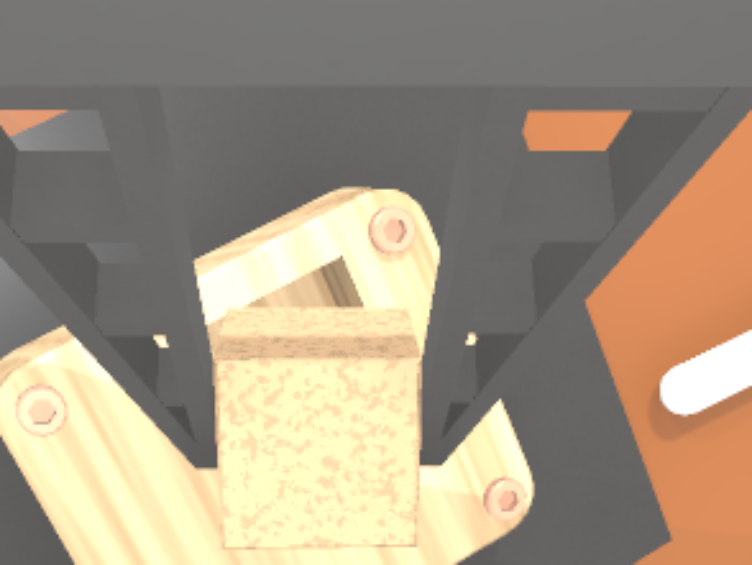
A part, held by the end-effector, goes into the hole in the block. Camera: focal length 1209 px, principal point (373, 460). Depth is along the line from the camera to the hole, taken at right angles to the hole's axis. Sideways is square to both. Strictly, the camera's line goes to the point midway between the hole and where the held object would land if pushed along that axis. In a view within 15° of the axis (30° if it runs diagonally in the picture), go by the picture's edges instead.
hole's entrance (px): (298, 384)
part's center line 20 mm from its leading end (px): (319, 451)
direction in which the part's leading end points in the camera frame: [-0.05, -0.36, 0.93]
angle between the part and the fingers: 41°
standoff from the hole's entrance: 8 mm
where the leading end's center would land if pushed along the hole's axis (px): (299, 382)
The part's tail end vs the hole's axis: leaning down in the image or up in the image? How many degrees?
down, 16°
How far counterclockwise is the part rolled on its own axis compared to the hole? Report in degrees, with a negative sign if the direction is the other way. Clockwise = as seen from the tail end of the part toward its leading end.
-23
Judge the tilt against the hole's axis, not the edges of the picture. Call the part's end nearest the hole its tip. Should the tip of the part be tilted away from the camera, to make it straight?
No
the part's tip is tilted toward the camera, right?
no
